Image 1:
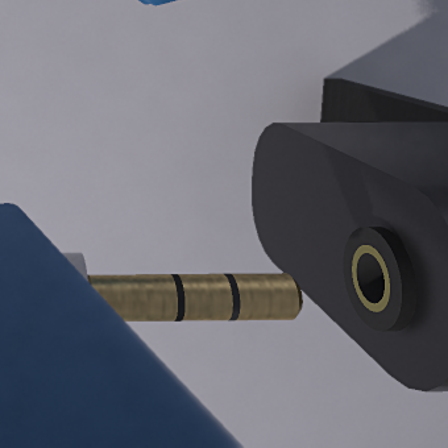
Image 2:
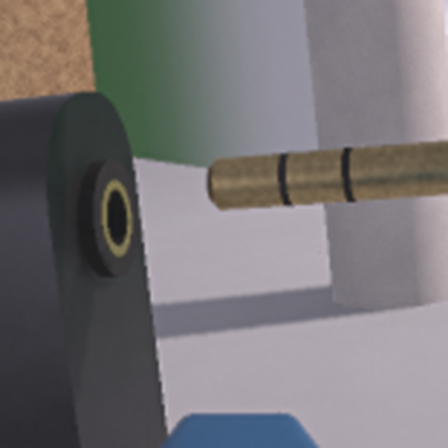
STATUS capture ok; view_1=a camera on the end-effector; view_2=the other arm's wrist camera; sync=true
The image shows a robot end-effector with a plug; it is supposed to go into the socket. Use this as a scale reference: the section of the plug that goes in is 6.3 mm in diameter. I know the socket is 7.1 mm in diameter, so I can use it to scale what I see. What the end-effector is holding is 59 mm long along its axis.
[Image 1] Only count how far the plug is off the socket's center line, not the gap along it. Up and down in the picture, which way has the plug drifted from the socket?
Down
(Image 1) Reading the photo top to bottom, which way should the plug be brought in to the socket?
Toward the top
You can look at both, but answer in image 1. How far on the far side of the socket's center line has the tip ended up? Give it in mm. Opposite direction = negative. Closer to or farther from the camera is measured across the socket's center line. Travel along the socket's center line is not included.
-2.3
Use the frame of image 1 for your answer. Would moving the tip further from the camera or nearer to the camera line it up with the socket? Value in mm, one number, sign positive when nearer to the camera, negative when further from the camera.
-2.3
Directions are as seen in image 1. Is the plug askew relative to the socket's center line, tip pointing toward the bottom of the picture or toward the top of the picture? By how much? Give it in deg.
0°
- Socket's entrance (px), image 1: (370, 277)
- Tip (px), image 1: (295, 296)
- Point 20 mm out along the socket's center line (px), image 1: (233, 279)
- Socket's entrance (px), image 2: (116, 217)
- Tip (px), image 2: (212, 184)
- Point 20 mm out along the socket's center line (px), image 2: (273, 207)
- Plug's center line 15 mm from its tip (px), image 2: (333, 176)
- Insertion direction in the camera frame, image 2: [-0.96, 0.07, 0.27]
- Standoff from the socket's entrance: 12.3 mm
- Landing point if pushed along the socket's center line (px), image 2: (117, 191)
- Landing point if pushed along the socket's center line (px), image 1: (382, 295)
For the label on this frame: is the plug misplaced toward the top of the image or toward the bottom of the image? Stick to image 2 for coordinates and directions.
Top
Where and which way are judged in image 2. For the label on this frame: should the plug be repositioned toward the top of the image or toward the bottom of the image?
Bottom
